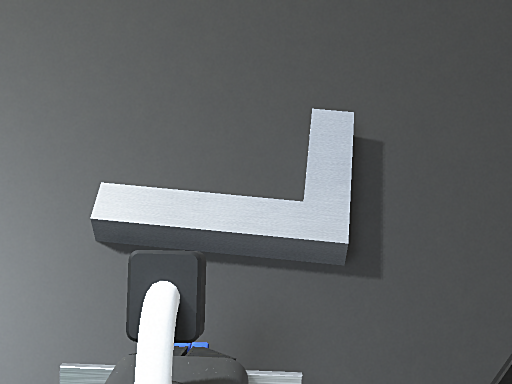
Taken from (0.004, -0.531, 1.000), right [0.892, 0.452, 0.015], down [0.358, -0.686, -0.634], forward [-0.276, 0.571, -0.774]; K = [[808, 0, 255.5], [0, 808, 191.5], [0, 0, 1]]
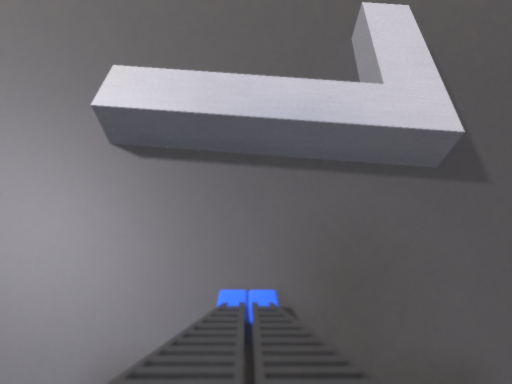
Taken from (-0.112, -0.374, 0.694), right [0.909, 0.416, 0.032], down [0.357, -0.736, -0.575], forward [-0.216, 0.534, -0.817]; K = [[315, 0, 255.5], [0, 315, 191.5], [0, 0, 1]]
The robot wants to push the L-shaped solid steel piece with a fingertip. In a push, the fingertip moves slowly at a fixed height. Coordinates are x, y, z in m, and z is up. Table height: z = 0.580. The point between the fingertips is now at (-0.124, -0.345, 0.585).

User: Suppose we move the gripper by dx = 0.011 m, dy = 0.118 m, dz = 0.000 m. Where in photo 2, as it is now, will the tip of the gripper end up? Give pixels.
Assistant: (361, 106)

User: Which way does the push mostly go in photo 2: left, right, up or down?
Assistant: up

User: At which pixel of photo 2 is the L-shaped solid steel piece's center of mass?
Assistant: (319, 94)

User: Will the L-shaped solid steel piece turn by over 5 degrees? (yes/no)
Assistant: yes
